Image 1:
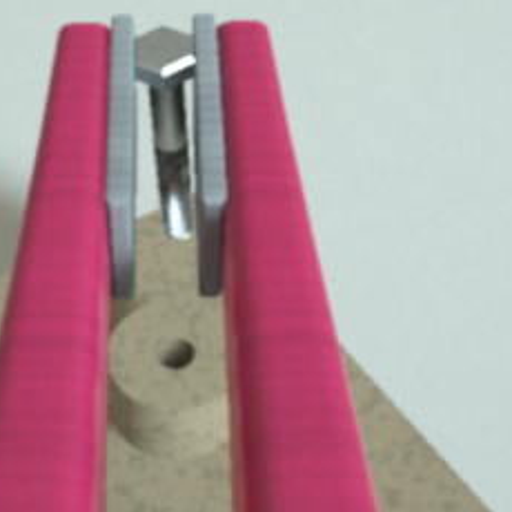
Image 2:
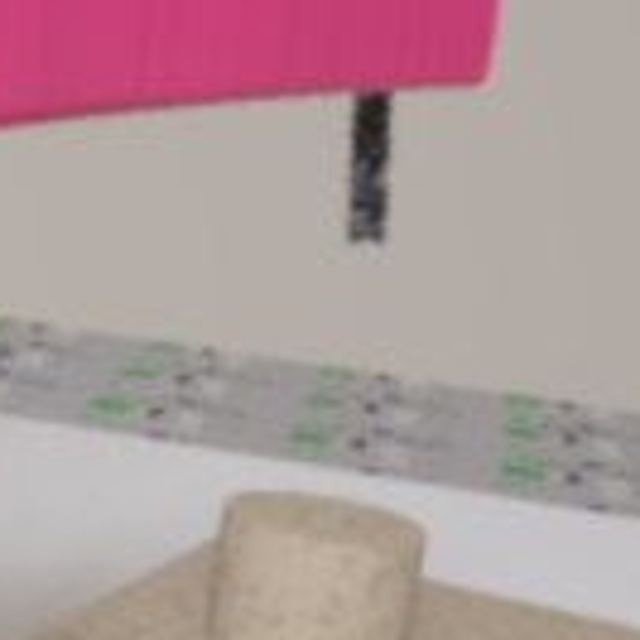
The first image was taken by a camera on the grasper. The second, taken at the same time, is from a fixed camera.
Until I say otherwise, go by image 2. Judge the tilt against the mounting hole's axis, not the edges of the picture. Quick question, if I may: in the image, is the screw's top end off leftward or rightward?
It is off 6.1° leftward.
